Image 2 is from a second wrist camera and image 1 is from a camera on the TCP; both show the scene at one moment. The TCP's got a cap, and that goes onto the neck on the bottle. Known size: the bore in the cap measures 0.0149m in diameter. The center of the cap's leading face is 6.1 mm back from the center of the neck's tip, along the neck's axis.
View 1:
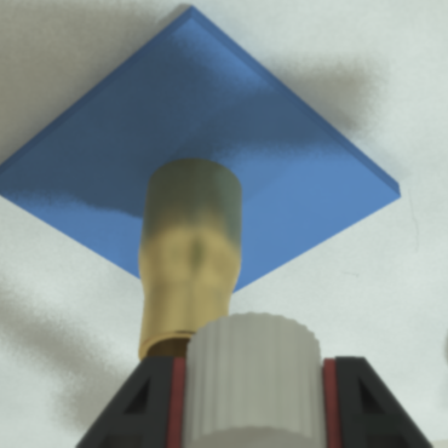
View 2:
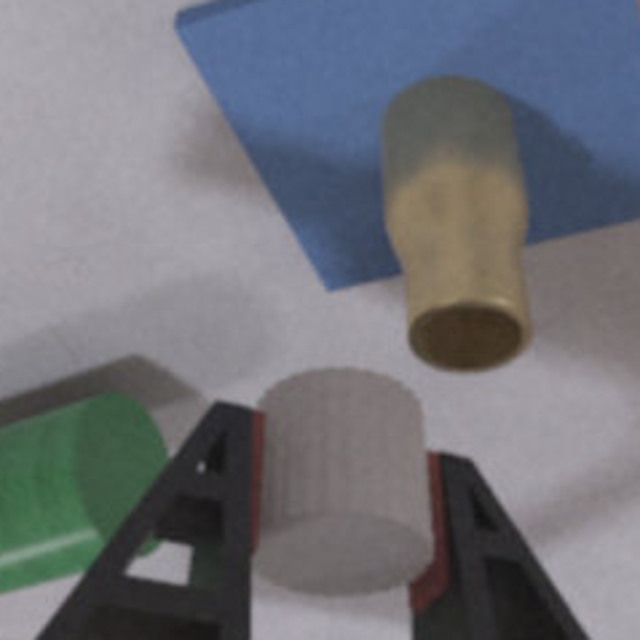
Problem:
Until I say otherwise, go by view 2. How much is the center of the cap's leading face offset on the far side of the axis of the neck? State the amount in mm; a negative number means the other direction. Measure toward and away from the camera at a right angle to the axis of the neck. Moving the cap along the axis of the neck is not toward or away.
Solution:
5
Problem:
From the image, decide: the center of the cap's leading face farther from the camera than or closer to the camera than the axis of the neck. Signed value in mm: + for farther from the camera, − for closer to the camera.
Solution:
5
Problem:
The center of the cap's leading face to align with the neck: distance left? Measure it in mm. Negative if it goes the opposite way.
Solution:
-15
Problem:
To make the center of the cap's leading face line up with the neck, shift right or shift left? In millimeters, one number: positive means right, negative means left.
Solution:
15
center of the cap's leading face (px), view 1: (254, 350)
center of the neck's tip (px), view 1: (182, 357)
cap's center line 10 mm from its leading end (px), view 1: (254, 414)
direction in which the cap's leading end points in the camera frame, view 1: [0.00, -0.69, 0.72]
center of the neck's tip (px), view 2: (470, 338)
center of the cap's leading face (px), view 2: (338, 416)
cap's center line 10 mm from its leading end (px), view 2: (339, 496)
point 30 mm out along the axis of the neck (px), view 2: (500, 600)
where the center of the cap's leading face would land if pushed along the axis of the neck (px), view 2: (338, 371)
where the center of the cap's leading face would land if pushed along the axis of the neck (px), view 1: (254, 315)
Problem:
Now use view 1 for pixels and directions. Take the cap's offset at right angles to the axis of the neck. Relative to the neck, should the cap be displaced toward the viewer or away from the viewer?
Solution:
Away from the viewer
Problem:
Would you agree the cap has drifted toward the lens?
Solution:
Yes
